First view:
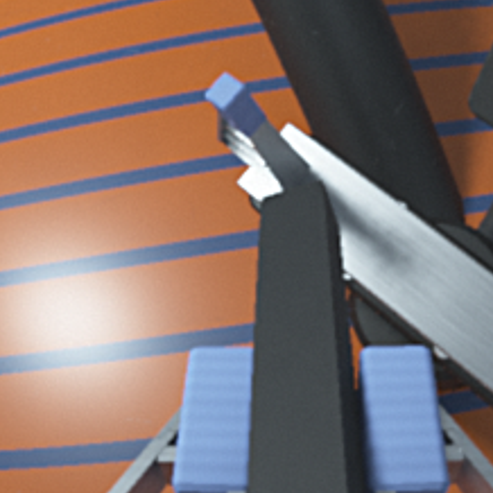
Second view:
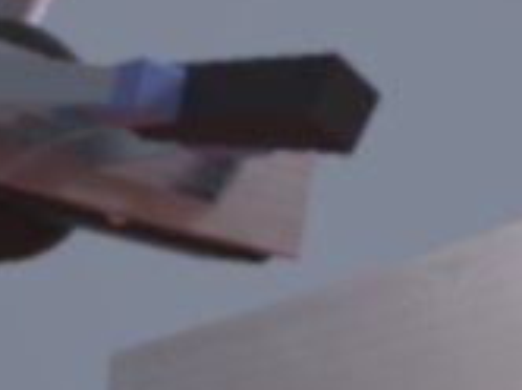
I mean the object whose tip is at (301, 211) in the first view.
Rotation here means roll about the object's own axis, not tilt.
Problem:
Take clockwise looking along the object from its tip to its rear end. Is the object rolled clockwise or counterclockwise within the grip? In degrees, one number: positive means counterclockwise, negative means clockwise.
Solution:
-17
